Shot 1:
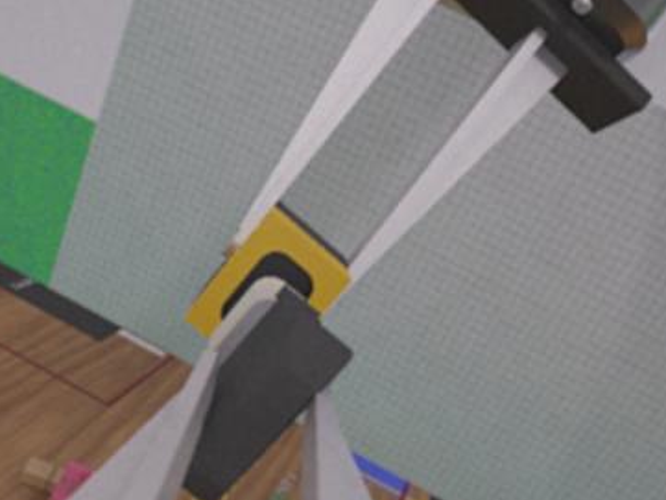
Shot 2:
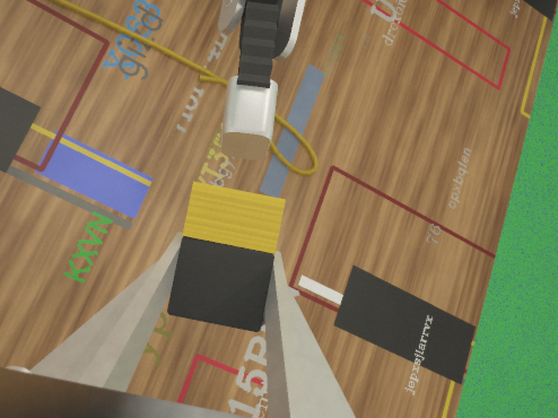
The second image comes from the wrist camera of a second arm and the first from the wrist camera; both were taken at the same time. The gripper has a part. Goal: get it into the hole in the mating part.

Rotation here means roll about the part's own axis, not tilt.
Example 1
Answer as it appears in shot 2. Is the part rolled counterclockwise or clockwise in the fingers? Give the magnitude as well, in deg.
29 degrees counterclockwise

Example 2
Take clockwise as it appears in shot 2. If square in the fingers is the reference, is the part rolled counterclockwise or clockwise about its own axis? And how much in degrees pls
29 degrees counterclockwise

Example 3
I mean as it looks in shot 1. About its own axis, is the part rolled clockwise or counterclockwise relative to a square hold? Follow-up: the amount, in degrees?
29 degrees clockwise
